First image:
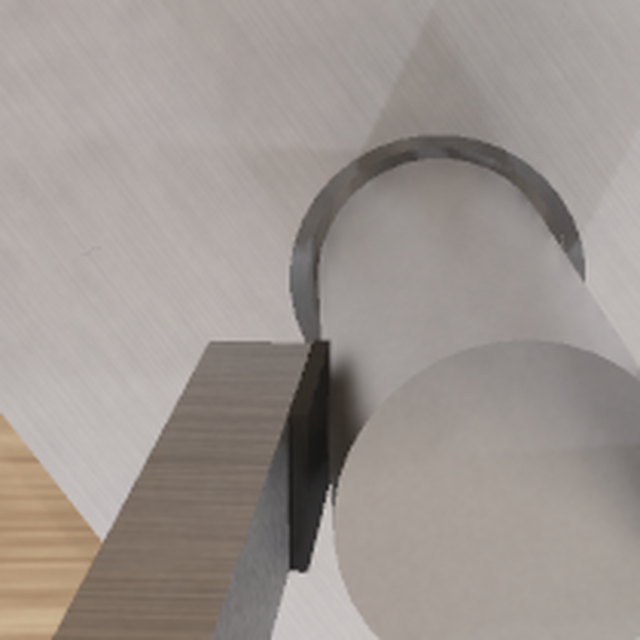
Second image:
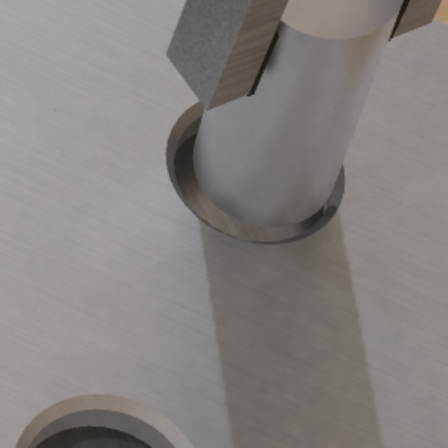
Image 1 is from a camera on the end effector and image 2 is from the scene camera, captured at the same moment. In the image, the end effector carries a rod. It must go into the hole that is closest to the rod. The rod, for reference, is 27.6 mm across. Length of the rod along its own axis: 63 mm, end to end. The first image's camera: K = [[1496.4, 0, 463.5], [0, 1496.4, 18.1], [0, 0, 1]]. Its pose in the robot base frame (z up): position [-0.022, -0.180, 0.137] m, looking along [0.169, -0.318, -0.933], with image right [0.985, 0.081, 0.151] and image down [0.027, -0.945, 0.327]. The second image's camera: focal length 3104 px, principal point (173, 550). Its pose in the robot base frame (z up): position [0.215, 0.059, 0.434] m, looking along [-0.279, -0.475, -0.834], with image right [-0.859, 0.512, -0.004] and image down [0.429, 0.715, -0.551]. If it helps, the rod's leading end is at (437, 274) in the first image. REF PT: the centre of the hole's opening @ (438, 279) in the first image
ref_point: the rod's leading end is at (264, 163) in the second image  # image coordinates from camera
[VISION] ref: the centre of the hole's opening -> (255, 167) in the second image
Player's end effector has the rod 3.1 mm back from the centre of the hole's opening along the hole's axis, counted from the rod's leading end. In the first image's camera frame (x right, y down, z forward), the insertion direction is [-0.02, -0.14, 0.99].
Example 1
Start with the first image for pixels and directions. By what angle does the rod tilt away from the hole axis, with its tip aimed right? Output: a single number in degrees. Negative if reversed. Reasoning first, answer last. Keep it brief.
Tip at (437, 274)
50 mm back along its center line: (494, 448)
If it were straight, that would be at (438, 462)
The difference has a component of 56.5 px right
At about 12.02 px/mm, that's 56.5 / 12.02 = 4.7 mm
Its tail end leans asin(4.7 / 50) = 5° that way, so its tip points left
Final answer: -5
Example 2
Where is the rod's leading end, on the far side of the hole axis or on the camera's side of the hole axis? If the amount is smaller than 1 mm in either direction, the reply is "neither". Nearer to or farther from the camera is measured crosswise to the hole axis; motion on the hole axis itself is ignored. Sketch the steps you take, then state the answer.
The first image: tip at (437, 274), hole at (438, 279)
The second image: tip at (264, 163), hole at (255, 167)
Let g be the gap along the axis, d the offset away from the first image's camera, and s the offset to the right in the first image
s ≈ -0.1 mm
In the first image it looks -0.5 mm out along the axis: 0.31 g + 0.95 d = -0.5
In the second image it looks 1.2 mm out along the axis: 0.62 g + 0.47 d - 0.63 s = 1.2
Solving: g = 3.0 mm, d = -1.5 mm
Final answer: Camera's side
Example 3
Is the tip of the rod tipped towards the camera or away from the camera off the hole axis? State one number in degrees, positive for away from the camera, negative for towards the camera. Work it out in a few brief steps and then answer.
Tip at (437, 274)
50 mm back along its center line: (494, 448)
If it were straight, that would be at (438, 462)
The difference has a component of 12.4 px towards the camera
At about 11.39 px/mm, that's 12.4 / 11.39 = 1.1 mm
Its tail end leans asin(1.1 / 50) = 1° that way, so its tip points away from the camera
Final answer: 1
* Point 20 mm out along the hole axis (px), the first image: (438, 339)
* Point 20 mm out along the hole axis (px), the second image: (281, 104)
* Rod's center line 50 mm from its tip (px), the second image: (314, 13)
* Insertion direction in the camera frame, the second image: [-0.21, 0.47, 0.86]
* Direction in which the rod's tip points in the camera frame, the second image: [-0.15, 0.41, 0.90]
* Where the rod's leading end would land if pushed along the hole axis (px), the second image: (260, 173)
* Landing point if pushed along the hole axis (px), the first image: (437, 266)
